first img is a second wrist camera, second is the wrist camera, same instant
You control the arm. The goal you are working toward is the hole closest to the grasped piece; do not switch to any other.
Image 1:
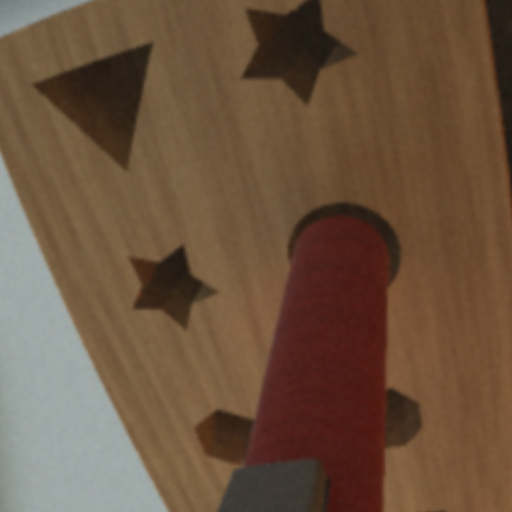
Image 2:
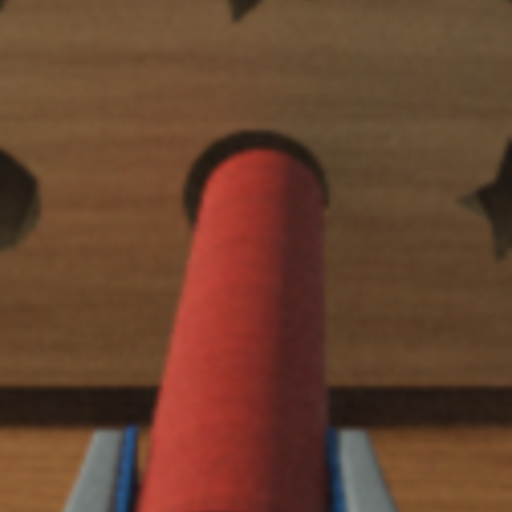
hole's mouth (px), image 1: (344, 255)
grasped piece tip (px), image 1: (341, 258)
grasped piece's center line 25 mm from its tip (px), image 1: (333, 320)
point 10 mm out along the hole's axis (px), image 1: (340, 274)
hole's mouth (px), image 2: (256, 198)
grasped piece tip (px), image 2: (263, 206)
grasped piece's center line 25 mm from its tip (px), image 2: (257, 268)
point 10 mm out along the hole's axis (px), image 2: (257, 220)
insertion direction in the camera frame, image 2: [0.00, -0.51, 0.86]
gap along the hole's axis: 0.41 cm
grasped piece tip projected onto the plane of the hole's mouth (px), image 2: (263, 198)
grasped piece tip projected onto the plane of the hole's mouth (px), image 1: (342, 250)

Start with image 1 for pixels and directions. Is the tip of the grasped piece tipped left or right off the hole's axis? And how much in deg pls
2 degrees left

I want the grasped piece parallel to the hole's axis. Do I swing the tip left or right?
right

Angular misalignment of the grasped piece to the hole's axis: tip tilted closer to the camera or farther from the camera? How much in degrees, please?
3 degrees closer

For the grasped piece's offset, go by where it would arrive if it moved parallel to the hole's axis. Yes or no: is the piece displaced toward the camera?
Yes

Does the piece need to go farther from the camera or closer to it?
Farther from the camera, by 1.1 mm.

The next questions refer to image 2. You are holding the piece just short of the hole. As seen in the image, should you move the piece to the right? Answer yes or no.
No

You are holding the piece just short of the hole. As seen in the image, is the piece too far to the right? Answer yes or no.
Yes
